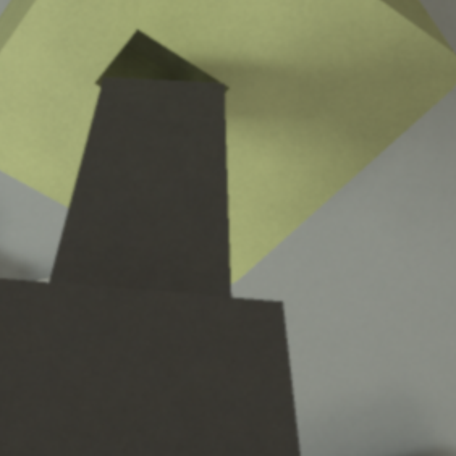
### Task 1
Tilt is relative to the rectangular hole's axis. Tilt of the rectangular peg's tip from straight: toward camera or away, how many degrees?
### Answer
Away, 3.5°

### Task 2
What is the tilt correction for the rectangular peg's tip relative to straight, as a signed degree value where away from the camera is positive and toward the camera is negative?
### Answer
-3.5°

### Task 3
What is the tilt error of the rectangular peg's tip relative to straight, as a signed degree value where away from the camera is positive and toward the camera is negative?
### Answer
+3.5°

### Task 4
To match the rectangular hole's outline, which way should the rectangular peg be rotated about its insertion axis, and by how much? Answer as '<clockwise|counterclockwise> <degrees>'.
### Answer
clockwise 34.6

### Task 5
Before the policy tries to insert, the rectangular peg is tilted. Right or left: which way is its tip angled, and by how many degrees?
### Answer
Right, 3.6 degrees

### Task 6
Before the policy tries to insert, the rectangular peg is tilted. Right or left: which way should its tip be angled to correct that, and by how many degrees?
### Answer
Left, 3.6 degrees
